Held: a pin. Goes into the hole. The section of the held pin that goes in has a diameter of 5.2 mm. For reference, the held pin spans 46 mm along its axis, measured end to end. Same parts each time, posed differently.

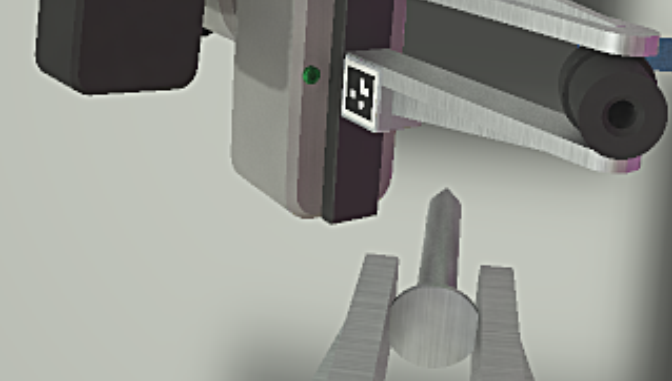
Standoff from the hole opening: 16.0 mm

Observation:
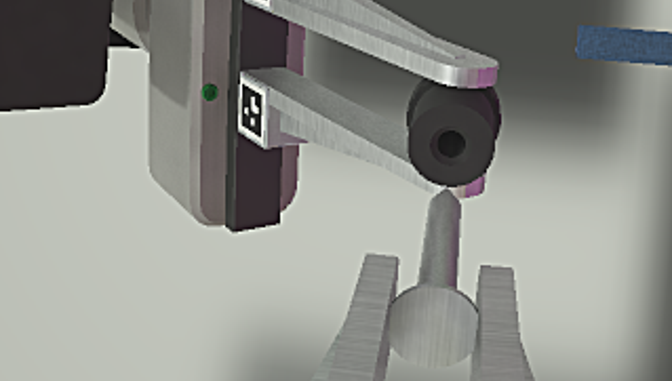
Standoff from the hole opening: 23.0 mm

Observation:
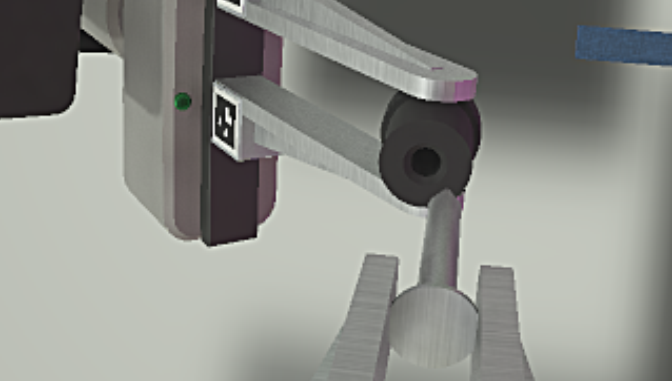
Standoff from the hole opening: 11.2 mm

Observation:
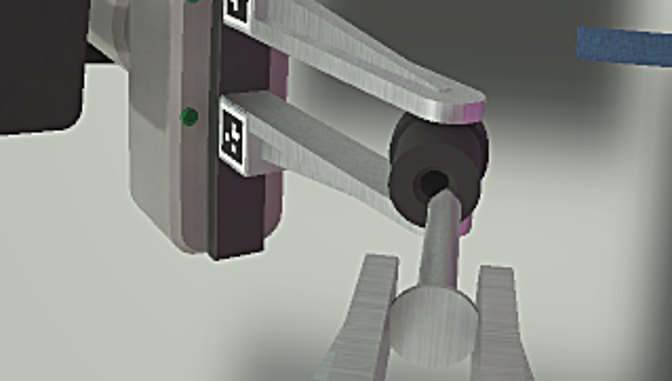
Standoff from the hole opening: 11.2 mm

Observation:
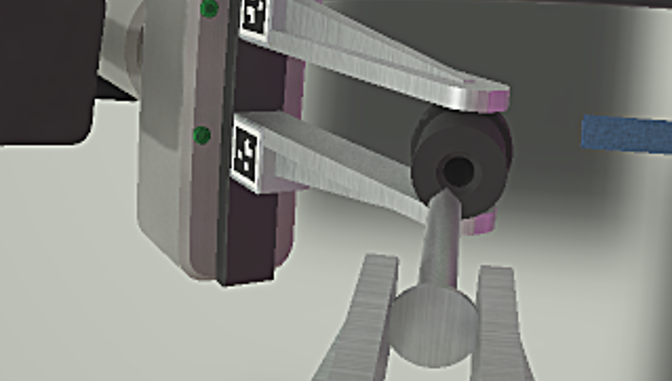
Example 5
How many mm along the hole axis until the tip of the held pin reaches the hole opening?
Unclear from nearly end-on: roughly 0 to 11 mm. A look from the side would help.

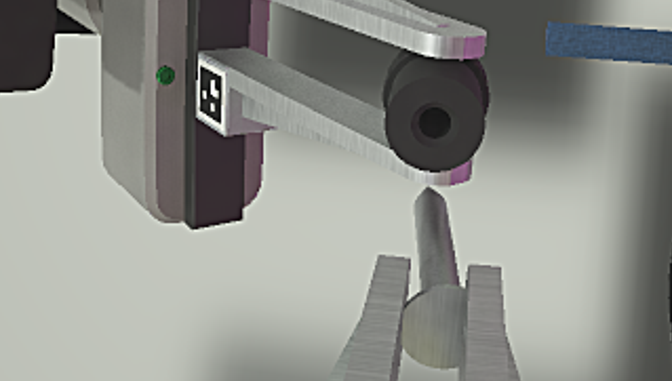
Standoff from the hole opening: 3.5 mm

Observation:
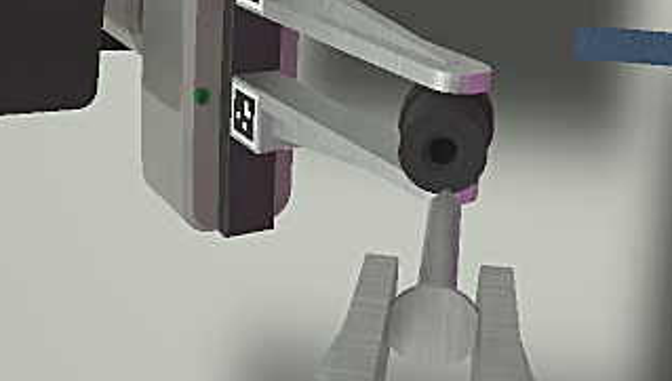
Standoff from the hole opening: 20.1 mm

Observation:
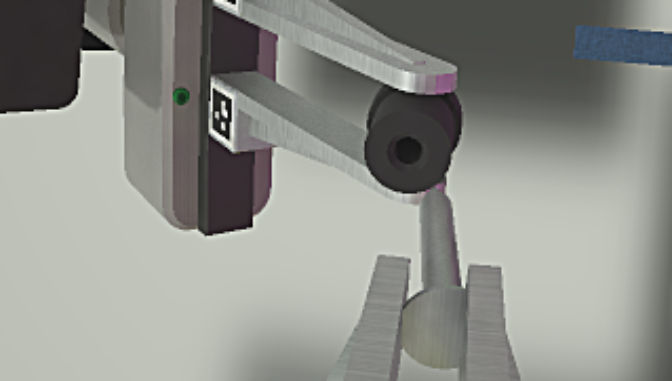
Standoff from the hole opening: 21.7 mm
